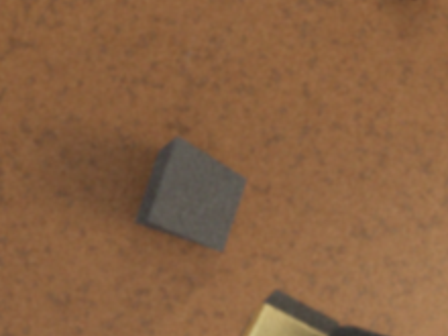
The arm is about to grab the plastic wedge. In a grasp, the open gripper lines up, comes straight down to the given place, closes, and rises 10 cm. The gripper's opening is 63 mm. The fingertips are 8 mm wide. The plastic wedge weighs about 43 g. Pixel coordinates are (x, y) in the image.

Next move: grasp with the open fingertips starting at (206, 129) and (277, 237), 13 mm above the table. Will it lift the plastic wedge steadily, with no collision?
No
